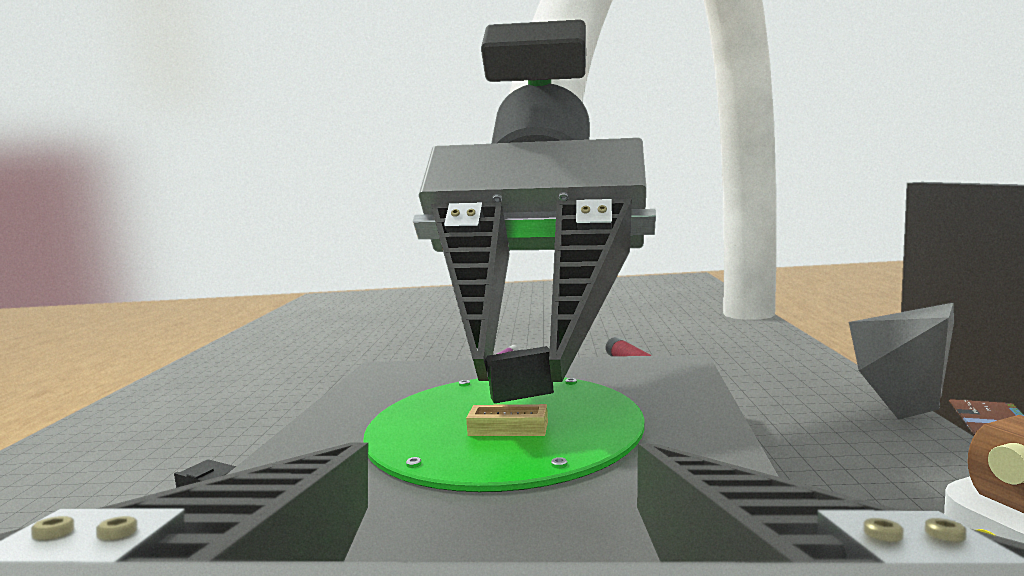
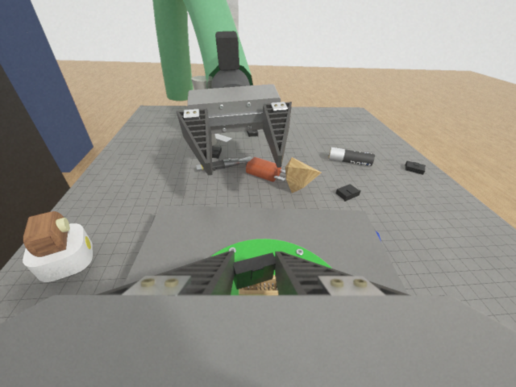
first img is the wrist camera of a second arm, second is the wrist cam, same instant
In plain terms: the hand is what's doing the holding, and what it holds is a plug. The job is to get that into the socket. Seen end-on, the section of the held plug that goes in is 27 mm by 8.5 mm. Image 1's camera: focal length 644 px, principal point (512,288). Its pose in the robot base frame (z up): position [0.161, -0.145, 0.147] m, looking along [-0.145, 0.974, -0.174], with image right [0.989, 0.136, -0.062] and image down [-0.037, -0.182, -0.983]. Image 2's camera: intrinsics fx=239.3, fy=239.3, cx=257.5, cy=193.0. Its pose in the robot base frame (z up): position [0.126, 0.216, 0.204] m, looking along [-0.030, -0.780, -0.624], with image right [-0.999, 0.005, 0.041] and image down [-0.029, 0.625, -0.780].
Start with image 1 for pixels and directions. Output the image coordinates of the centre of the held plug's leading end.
(522,395)
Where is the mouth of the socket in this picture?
(507,410)
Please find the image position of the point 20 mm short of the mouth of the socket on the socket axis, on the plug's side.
(504,366)
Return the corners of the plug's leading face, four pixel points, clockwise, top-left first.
(490,397), (549,387), (554,393), (493,404)
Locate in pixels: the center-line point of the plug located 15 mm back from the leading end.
(518,362)
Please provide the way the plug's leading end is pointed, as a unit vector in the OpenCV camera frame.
[0.10, 0.98, 0.19]
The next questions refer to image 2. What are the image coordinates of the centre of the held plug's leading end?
(253,279)
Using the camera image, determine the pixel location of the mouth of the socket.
(262,284)
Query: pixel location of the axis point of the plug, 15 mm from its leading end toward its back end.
(254,266)
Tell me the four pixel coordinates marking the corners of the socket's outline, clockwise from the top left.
(243,278), (281,278), (282,290), (243,290)
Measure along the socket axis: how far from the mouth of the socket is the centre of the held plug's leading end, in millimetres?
6.7 mm
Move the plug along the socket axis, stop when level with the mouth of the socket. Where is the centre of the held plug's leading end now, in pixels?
(253,284)
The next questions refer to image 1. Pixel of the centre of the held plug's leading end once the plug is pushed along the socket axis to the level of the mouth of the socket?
(523,410)
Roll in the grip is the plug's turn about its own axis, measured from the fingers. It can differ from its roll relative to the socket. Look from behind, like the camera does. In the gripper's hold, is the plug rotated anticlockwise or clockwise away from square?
It's rotated anticlockwise by 20 degrees.
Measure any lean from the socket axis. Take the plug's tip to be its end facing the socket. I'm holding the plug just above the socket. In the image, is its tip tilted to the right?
Yes
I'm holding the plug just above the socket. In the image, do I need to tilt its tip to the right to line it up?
No
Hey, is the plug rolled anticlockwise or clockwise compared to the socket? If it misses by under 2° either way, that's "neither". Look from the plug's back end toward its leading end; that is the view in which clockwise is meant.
Anticlockwise
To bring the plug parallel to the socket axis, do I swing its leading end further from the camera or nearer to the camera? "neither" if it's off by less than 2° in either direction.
neither
